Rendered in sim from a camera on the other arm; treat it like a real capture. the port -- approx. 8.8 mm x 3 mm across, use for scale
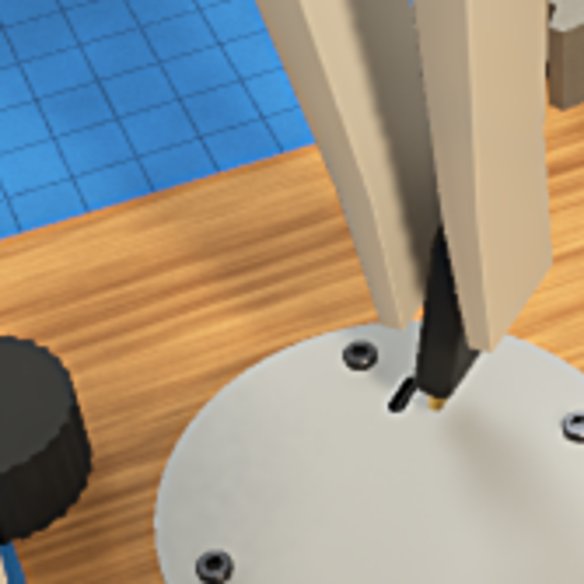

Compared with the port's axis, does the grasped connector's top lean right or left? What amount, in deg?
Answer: 7.9 degrees right

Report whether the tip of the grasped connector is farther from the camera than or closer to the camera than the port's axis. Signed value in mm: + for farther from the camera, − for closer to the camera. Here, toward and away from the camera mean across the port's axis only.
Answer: -2.9
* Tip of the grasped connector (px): (443, 394)
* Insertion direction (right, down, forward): [0.06, 0.65, 0.75]
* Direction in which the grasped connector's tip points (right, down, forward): [-0.09, 0.59, 0.80]
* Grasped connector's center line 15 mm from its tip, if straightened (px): (438, 330)

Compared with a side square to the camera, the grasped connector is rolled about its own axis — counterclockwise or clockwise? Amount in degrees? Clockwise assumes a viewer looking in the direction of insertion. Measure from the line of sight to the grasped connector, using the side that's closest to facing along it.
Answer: 21.0 degrees clockwise

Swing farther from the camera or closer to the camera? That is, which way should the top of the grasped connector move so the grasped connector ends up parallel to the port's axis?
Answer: Farther

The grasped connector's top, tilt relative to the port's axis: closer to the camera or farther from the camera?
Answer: Closer
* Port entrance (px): (404, 394)
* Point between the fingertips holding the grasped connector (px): (467, 294)

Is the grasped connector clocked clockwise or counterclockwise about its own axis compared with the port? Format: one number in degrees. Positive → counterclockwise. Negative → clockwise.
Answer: -2.0

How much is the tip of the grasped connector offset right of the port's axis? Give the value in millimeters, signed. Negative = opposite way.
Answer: 6.5

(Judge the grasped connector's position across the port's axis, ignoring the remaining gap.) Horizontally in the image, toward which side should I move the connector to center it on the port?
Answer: The left.
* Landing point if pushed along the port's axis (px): (444, 404)
